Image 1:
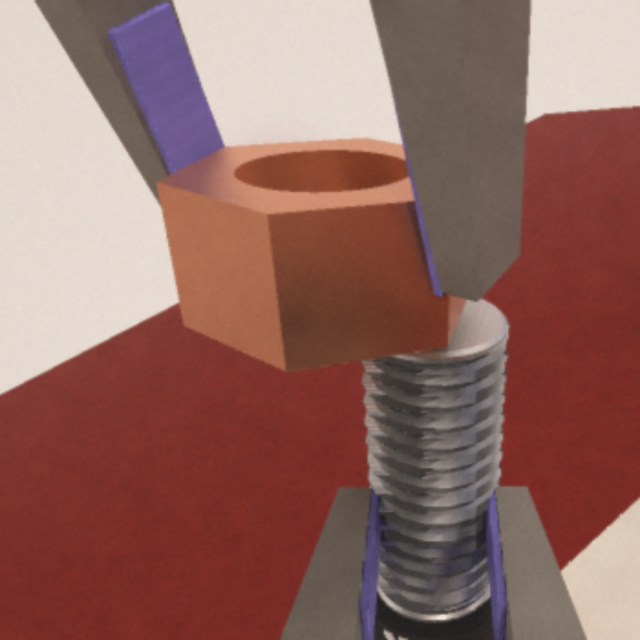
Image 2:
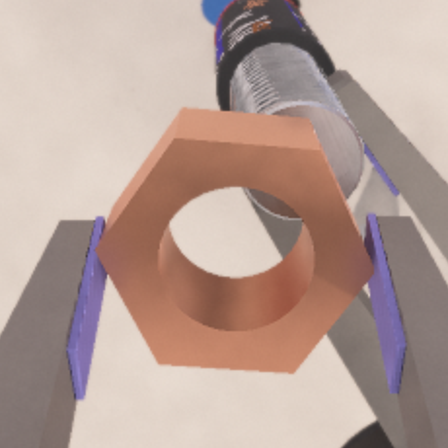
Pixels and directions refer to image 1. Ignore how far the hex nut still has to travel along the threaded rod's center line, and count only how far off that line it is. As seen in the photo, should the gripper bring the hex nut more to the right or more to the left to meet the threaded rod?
It should bring it more to the right.

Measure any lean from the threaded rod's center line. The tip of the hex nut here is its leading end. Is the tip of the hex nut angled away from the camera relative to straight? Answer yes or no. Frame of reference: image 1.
no

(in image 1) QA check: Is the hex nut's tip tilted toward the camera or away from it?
The tip is tilted 2° toward the camera.
